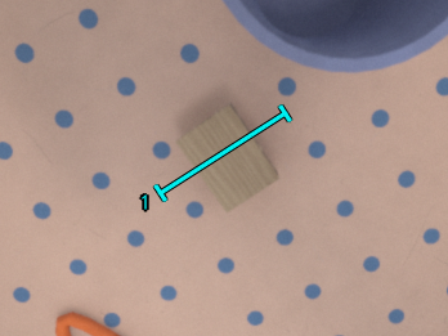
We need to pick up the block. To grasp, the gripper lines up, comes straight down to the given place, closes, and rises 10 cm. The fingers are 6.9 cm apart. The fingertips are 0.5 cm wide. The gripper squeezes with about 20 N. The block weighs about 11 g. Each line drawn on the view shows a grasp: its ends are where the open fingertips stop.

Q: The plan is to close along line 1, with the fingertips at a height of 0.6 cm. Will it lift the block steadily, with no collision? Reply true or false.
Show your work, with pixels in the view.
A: Open fingertips: (160, 193) and (285, 113)
Way in: clear.
The fingers overlap it by 0.9 cm from their tips.
Width at the pads: 2.8 cm
Once gripped, the pads press on it head-on.
Weight: about 11 g
Center of mass: (228, 157), 0.3 cm horizontally from the middle of where it's gripped
The pads can hold that.
Answer: true
